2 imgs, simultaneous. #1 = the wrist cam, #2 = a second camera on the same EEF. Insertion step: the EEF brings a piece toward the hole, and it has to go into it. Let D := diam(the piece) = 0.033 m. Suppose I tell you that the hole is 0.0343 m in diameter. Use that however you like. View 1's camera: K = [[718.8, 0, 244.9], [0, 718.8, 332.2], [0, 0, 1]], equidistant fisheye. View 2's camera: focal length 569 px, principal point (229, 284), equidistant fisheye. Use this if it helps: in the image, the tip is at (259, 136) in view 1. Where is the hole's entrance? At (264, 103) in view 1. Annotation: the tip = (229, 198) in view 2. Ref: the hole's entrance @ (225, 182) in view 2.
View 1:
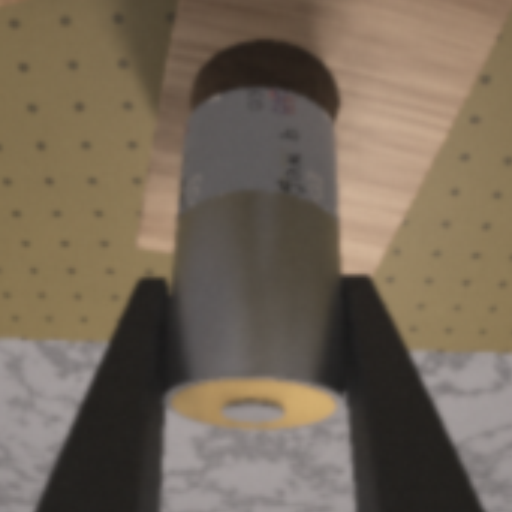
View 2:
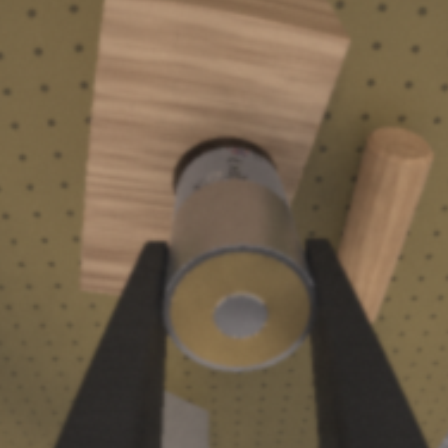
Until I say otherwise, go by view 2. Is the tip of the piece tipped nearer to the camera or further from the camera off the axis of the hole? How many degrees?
Further, 14°
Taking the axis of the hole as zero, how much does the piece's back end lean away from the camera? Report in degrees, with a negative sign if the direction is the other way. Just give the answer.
-14
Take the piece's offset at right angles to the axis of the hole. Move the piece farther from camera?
Yes
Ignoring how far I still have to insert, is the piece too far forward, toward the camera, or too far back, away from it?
It's too far forward.
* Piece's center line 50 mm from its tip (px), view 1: (254, 350)
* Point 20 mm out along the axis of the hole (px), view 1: (264, 158)
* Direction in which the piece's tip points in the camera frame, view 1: [0.03, -0.92, 0.39]
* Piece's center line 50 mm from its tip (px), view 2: (237, 286)
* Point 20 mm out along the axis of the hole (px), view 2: (227, 222)
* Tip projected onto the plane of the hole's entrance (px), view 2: (228, 178)
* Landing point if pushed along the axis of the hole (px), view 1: (260, 109)
